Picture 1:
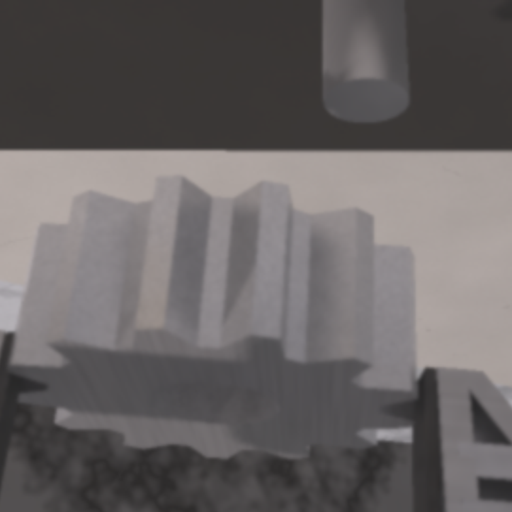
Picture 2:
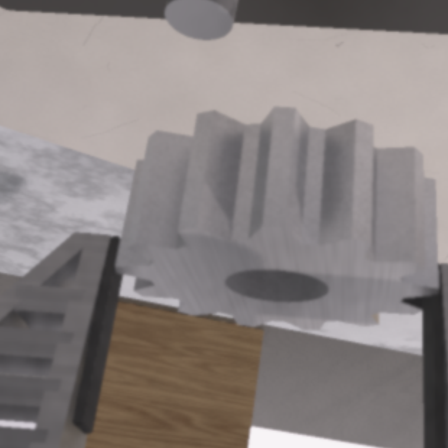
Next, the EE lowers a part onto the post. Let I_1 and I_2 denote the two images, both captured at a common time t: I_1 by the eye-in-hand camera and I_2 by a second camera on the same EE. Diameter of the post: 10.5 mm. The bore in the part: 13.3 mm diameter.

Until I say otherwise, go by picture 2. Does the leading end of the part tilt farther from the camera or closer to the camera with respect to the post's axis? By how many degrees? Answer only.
1.8 degrees closer
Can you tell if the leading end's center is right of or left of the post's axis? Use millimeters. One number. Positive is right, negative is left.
16.4
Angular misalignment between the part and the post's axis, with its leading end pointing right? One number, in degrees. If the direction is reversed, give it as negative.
-2.4
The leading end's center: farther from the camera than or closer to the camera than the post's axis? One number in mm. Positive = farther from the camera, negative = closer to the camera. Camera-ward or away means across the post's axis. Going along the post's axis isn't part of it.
1.2
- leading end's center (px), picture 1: (225, 268)
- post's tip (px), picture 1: (366, 101)
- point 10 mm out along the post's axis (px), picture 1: (368, 173)
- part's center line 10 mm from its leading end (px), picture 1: (217, 358)
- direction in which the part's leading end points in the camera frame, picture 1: [0.06, -0.84, 0.54]
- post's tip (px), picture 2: (199, 19)
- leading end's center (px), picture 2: (286, 181)
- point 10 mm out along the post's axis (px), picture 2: (186, 72)
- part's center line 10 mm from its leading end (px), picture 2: (279, 251)
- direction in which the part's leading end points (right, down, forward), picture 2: [0.06, -0.84, 0.54]
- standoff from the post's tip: 23.9 mm
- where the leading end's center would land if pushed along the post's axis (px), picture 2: (303, 42)
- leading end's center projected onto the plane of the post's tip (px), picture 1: (234, 81)
